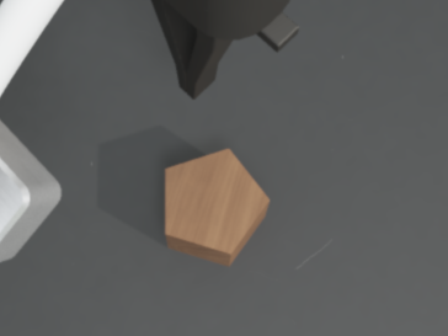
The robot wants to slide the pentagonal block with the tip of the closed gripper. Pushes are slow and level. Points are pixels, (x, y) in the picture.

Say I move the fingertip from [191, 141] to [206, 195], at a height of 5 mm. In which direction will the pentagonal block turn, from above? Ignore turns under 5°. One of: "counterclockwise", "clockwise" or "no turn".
no turn
